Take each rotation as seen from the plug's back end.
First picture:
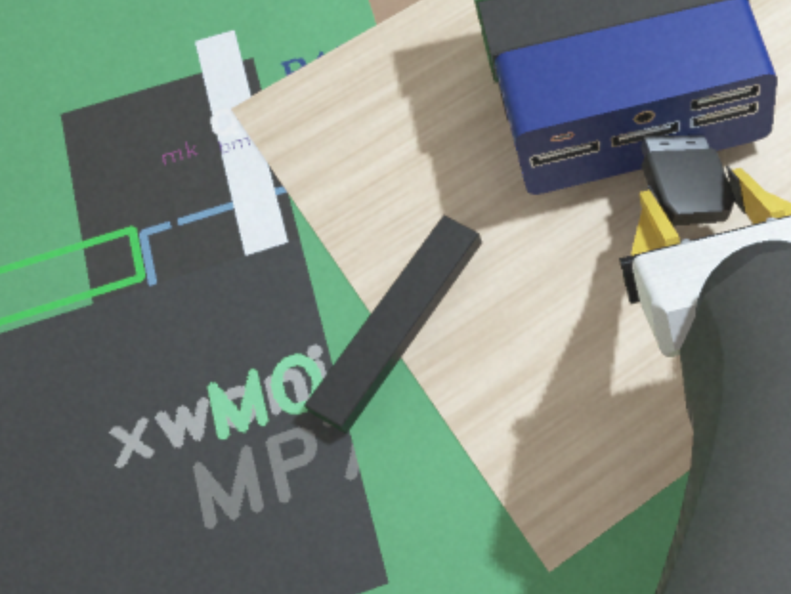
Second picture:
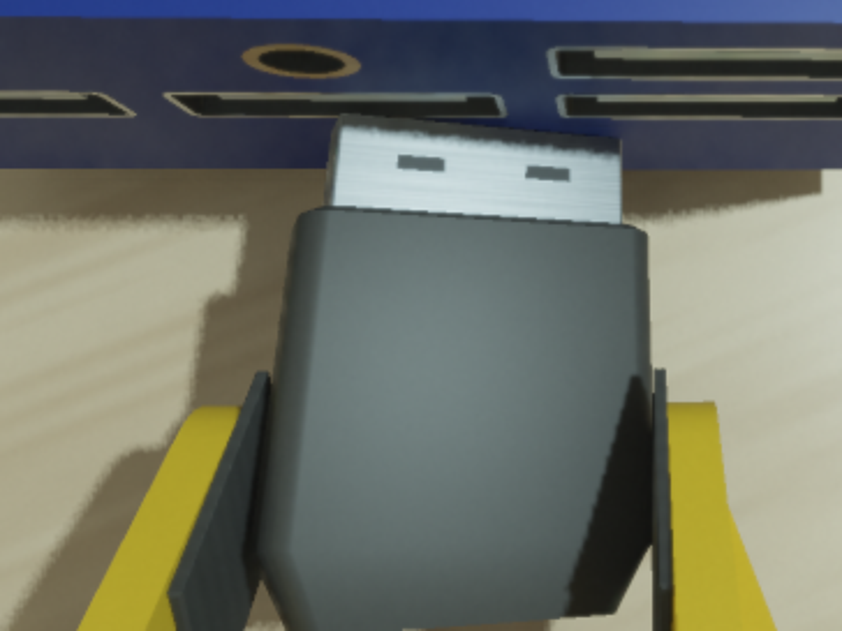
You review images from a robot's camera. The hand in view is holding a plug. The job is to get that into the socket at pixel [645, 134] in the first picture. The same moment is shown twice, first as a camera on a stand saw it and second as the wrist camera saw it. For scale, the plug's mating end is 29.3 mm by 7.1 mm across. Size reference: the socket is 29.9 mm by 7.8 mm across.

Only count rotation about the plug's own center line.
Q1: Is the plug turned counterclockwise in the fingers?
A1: No
